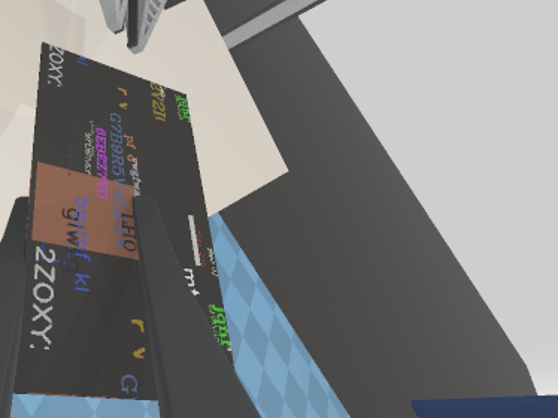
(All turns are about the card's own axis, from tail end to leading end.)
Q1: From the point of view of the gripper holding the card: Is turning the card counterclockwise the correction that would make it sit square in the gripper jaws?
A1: Yes

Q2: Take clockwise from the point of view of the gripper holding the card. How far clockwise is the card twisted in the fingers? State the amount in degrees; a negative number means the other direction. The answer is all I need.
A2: 29
